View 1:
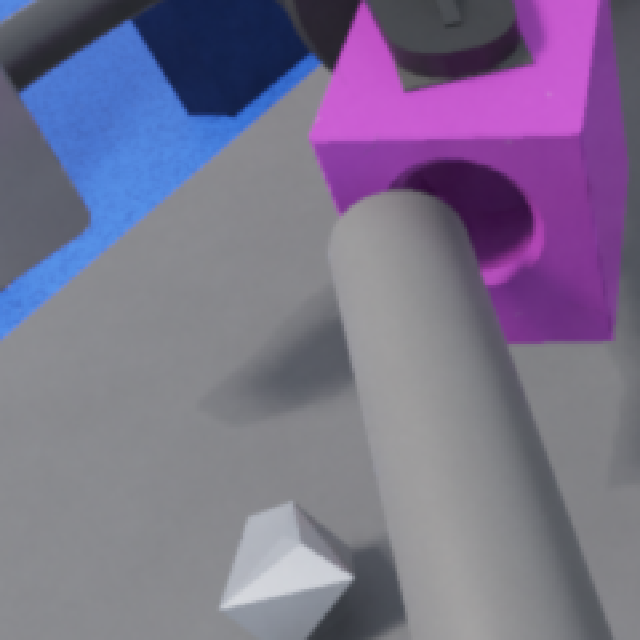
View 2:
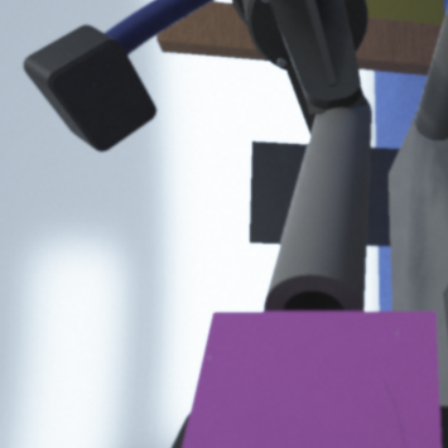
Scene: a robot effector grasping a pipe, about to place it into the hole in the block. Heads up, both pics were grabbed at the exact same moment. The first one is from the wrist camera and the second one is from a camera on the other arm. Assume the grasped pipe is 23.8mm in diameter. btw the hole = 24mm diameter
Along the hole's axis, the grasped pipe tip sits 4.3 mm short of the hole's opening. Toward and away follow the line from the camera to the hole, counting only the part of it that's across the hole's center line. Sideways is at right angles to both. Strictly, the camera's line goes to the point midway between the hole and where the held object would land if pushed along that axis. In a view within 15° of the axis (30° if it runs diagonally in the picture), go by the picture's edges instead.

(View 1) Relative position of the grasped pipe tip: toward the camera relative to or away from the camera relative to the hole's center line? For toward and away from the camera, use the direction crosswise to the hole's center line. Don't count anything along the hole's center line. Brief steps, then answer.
View 1: tip at [400, 250], hole at [464, 225]
View 2: tip at [314, 314], hole at [313, 349]
Let g be the gap along the axis, d the offset away from view 1's camera, and s the offset to the right in view 1
s ≈ -9.3 mm
In view 1 it looks 7.0 mm out along the axis: 0.65 g + 0.76 d + 0.03 s = 7.0
In view 2 it looks 8.2 mm out along the axis: 0.92 g + 0.22 d - 0.32 s = 8.2
Solving: g = 4.3 mm, d = 5.9 mm
So: away

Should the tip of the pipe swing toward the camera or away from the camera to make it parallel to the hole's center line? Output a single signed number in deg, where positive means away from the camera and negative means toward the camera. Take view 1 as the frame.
-11

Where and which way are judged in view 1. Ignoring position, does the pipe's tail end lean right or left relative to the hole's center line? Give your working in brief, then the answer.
Tip at [400, 250]
50 mm back along its center line: [458, 449]
If it were straight, that would be at [337, 476]
The difference has a component of 109.3 px right
At about 7.17 px/mm, that's 109.3 / 7.17 = 15.2 mm
Its tail end leans asin(15.2 / 50) = 18° that way, so its tip points left
So: right

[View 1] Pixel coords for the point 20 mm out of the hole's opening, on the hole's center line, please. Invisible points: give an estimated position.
[446, 304]

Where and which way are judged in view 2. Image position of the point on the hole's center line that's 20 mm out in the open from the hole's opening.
[320, 280]

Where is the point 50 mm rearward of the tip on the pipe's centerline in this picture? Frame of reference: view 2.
[330, 206]

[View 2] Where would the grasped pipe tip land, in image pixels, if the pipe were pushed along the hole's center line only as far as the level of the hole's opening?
[312, 330]

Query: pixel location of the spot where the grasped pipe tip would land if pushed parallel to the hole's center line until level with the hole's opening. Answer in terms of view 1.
[404, 234]

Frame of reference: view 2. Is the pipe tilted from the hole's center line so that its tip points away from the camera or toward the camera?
toward

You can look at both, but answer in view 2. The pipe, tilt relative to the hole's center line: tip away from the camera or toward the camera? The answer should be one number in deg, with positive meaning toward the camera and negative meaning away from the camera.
21

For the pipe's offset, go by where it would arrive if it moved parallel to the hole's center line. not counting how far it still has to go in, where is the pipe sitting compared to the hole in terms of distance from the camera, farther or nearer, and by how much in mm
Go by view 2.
nearer, 11.0 mm
